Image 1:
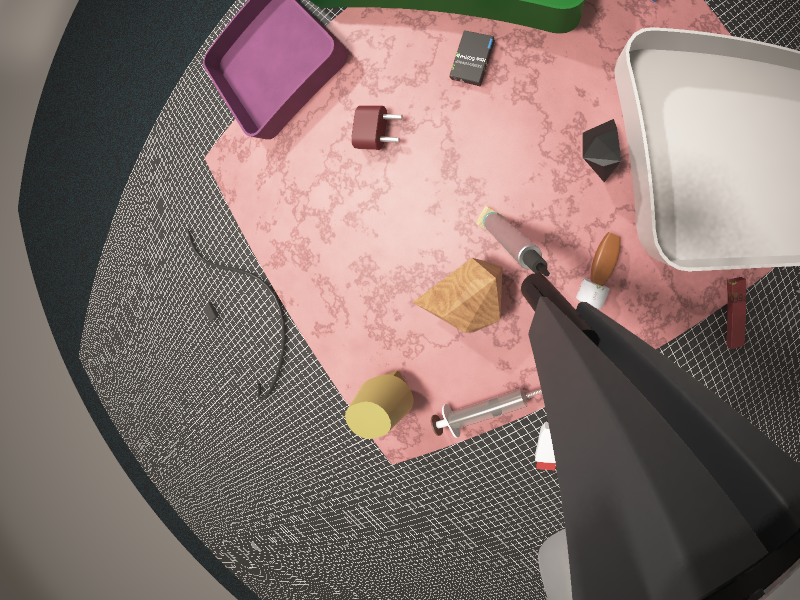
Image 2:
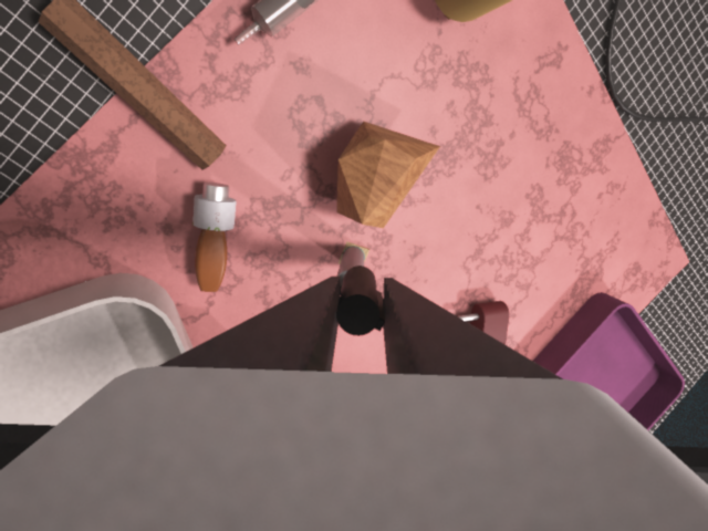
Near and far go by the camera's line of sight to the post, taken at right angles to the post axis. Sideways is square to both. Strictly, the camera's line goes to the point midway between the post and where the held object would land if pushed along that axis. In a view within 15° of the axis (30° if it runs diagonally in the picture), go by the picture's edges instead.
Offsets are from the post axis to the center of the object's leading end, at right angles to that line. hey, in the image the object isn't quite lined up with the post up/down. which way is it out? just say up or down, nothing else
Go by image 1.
down
